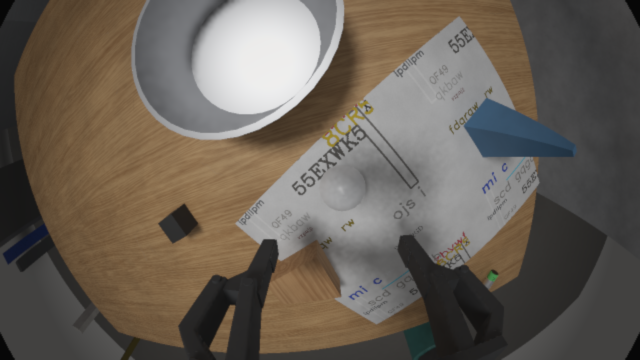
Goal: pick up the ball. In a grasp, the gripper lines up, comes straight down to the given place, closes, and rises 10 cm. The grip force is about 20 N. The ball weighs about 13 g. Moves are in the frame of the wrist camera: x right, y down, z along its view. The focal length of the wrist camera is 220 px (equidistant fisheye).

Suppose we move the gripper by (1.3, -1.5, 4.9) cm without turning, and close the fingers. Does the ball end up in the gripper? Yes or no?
No

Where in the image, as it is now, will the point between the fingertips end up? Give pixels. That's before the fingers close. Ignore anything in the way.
(350, 209)

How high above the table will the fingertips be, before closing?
1.6 cm

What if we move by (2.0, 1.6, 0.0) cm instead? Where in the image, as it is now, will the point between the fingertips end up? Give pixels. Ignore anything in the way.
(373, 270)

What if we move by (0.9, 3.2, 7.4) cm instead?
(341, 255)
